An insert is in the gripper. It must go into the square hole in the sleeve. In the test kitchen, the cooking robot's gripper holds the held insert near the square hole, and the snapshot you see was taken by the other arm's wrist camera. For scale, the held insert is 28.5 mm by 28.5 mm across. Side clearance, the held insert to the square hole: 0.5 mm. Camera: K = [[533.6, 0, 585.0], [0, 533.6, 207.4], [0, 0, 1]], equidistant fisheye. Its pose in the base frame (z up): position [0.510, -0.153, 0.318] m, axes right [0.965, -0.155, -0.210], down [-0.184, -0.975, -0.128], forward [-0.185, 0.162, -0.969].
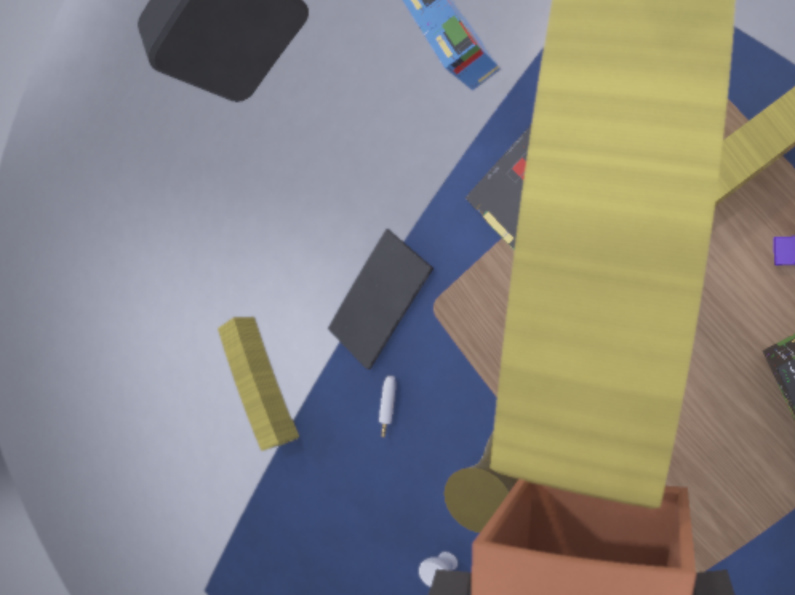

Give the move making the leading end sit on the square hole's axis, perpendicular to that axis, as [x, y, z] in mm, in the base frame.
[3.2, -0.9, 7.8]
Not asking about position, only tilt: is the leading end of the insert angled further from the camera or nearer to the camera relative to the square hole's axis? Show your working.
If it were straight, the insert would be seen about 68° from end-on
It's seen about 63° from end-on
Its rear end leans 68 - 63 = 5° nearer to the camera, so its leading end points further from the camera
=> further
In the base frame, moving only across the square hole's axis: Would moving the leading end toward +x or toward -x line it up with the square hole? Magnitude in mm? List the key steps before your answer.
Move to the right ≈ 2.0 mm, along [0.96, -0.24, -0.16]
Move further from the camera ≈ -8.3 mm, along [-0.15, 0.06, -0.99]
x: 2.0 × 0.96 + -8.3 × -0.15 = 3.2 mm
=> 3.2 mm +x
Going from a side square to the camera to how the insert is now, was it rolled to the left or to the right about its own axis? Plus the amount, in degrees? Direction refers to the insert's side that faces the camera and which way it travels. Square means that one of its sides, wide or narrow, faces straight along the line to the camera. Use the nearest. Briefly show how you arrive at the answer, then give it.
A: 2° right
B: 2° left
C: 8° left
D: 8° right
Across its leading end, its midline runs from [523, 444] to [659, 473]
Square to the camera, that would run from [521, 448] to [659, 469]
So it's rolled about 8° to the left
=> C
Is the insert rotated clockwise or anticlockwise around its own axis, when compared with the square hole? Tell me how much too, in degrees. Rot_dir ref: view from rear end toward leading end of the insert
4° clockwise
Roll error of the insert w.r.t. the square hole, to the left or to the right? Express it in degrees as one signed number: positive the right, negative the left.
-4
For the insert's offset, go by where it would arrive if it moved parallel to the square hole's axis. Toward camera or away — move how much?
8.3 mm toward the camera.
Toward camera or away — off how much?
8.3 mm away from the camera.
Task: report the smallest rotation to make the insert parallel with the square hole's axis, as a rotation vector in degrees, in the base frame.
[-5, 1, 4]
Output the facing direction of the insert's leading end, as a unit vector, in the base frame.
[-0.32, -0.94, -0.11]
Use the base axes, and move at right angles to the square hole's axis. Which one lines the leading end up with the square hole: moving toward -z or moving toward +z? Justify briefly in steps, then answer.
Move to the right ≈ 2.0 mm, along [0.96, -0.24, -0.16]
Move further from the camera ≈ -8.3 mm, along [-0.15, 0.06, -0.99]
z: 2.0 × -0.16 + -8.3 × -0.99 = 7.9 mm
=> +z
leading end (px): [590, 460]
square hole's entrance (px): [595, 515]
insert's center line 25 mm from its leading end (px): [609, 334]
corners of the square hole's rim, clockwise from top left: [533, 473], [678, 490], [682, 566], [488, 540]
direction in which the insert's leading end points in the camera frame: [-0.14, 0.99, 0.01]
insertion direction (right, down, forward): [-0.08, 0.99, -0.09]
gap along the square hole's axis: 7.5 mm
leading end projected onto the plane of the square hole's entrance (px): [586, 495]
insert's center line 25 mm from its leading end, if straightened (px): [601, 330]
